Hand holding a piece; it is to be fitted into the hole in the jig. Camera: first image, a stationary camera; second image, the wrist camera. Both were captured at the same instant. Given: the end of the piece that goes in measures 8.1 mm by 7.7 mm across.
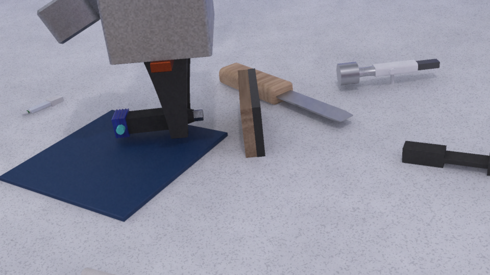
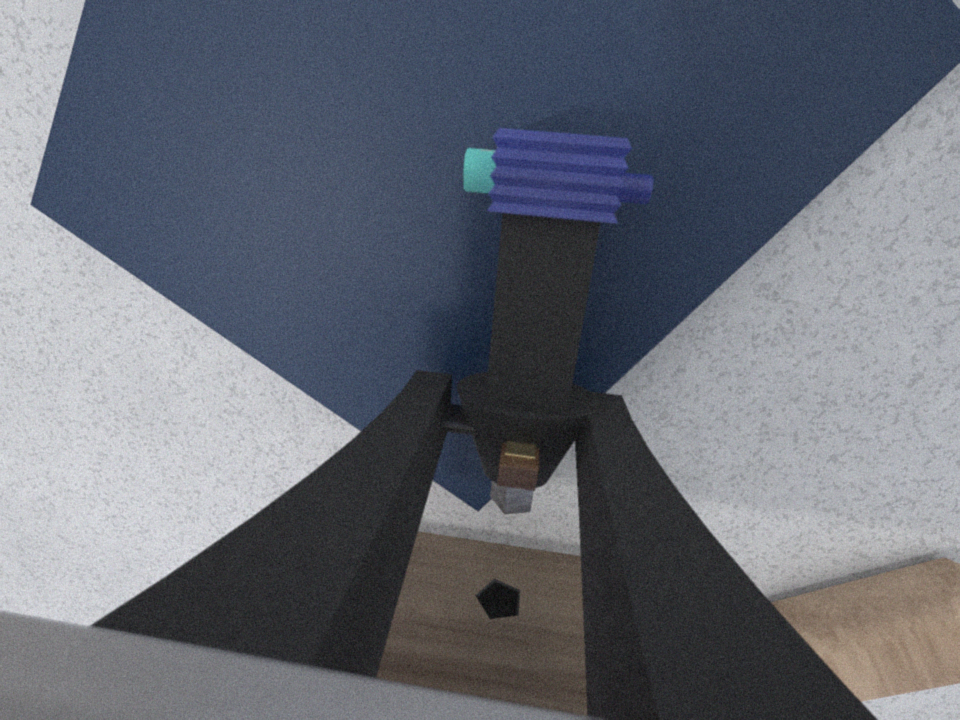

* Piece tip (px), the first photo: (203, 114)
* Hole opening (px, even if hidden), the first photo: (241, 110)
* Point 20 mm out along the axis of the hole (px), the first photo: (213, 113)
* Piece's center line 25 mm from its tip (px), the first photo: (167, 118)
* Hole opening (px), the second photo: (499, 599)
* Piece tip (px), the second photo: (512, 500)
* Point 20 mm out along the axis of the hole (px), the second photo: (508, 528)
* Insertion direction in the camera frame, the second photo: [-0.07, 0.90, 0.43]
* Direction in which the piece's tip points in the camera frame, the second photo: [-0.07, 0.90, 0.43]
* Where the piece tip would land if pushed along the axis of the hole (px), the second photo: (499, 600)
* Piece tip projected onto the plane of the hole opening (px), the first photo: (241, 110)
